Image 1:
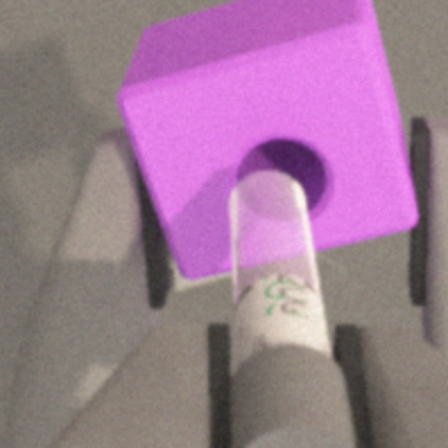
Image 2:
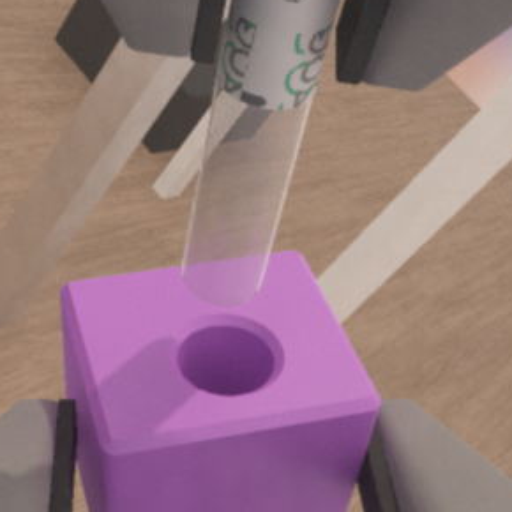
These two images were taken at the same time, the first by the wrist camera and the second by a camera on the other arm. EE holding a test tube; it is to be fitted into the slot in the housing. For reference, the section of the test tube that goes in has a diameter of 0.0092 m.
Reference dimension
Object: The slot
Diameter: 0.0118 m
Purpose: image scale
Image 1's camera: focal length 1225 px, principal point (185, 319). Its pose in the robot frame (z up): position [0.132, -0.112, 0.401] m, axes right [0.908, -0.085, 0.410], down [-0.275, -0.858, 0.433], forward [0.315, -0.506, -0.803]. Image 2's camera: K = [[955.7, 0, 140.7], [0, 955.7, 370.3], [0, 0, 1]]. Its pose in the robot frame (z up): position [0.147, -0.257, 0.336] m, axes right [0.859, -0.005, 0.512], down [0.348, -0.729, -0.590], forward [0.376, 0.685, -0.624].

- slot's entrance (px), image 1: (281, 183)
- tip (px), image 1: (266, 200)
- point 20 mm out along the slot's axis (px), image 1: (276, 255)
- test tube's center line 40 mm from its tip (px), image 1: (287, 392)
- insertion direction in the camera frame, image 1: [0.09, -0.51, 0.85]
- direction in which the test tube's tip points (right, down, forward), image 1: [0.01, -0.54, 0.84]
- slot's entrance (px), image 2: (226, 353)
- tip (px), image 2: (220, 280)
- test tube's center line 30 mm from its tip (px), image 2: (275, 38)
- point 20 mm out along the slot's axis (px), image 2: (242, 219)
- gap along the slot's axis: 9.6 mm
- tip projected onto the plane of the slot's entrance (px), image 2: (213, 340)
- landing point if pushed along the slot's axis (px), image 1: (269, 169)
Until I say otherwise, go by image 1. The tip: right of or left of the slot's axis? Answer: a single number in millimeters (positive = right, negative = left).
-1.6
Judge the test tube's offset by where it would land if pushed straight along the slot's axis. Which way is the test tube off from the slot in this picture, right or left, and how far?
Left, 1.6 mm
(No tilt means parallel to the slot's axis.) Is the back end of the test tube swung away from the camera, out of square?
Yes
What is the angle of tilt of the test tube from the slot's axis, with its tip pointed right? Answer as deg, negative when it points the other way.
-5
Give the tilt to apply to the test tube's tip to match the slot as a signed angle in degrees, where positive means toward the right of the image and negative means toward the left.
+5°
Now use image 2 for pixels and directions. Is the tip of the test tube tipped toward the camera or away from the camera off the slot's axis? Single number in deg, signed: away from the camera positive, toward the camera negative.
1
